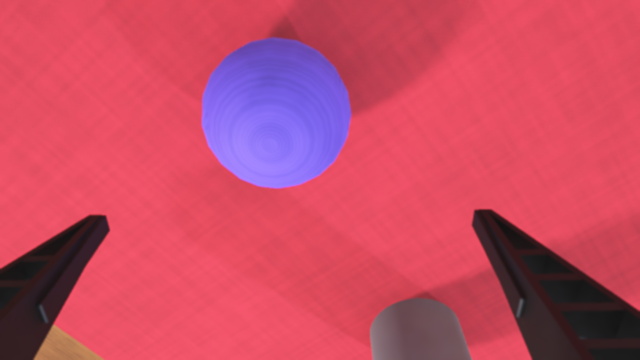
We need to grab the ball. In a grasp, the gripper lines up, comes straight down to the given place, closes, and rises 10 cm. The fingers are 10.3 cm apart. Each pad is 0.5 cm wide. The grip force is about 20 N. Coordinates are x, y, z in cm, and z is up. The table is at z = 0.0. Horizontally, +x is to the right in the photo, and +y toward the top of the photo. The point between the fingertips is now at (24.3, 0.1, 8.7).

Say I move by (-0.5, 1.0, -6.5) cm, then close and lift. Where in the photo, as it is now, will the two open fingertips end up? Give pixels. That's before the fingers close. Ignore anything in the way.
(155, 109) and (416, 105)

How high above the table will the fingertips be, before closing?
2.2 cm

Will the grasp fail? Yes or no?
No
